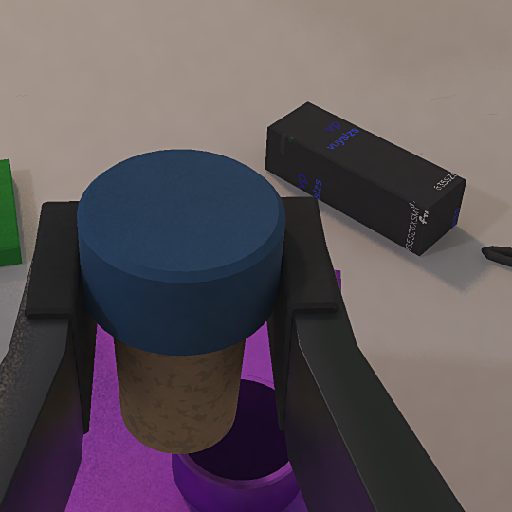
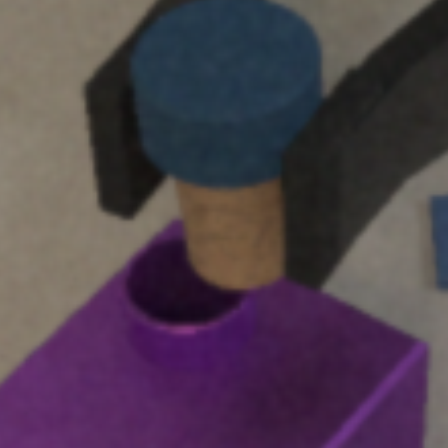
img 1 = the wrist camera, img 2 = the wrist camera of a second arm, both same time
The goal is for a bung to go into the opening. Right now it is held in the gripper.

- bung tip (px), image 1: [178, 405]
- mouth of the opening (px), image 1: [239, 427]
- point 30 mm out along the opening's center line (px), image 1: [244, 303]
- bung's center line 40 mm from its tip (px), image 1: [181, 213]
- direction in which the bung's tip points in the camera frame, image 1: [-0.01, 0.82, 0.57]
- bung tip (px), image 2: [244, 247]
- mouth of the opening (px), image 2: [186, 279]
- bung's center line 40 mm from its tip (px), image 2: [225, 60]
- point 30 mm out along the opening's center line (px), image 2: [173, 149]
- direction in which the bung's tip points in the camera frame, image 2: [0.09, 0.61, 0.79]
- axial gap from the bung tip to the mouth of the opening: 9.9 mm
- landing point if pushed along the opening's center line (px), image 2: [247, 288]
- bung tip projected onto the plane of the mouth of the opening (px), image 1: [179, 442]
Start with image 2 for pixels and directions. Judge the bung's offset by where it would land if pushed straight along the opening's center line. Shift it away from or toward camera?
Away
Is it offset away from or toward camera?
Toward
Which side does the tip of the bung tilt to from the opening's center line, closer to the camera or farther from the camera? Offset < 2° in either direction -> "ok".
ok
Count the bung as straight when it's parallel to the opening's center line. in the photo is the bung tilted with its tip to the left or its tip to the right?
right
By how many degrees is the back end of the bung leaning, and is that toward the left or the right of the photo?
2°, toward the left.
